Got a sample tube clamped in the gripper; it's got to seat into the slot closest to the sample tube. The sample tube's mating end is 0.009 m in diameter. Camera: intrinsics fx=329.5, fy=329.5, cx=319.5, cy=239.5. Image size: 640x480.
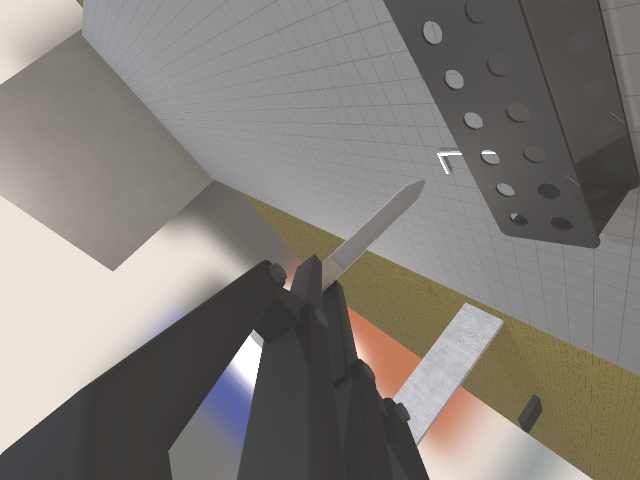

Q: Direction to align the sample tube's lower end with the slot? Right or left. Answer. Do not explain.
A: Left
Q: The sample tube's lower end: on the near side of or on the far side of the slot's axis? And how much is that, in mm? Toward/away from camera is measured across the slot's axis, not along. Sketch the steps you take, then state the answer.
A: Tip at (424, 180), slot at (472, 121)
Gap along the axis ≈ 44.2 mm
Pushed straight in, it lands at (479, 118)
Its miss has a component of 6.2 px to the near side
Scale that way ≈ 1.63 px/mm
Offset = 6.2 / 1.63 = 3.8 mm
So: 3.8 mm to the near side
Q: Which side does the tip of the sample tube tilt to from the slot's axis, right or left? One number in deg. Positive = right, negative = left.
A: +4
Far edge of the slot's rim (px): (467, 127)
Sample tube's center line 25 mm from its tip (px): (386, 216)
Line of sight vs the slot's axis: 47°
